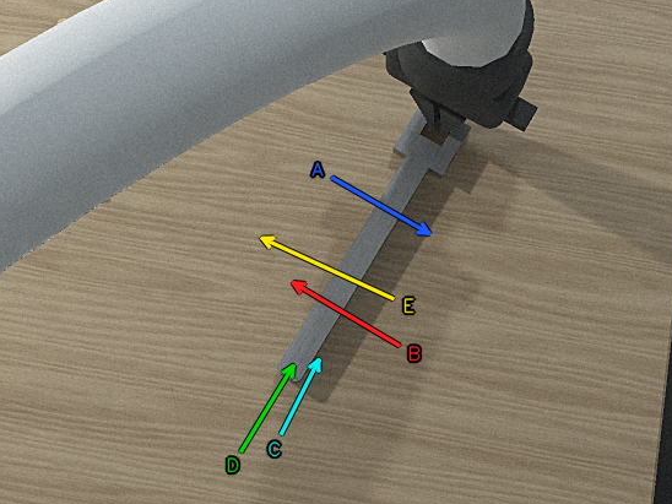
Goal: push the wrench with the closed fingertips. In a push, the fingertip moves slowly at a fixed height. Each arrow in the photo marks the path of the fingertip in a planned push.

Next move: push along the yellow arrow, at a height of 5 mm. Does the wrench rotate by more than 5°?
Yes.
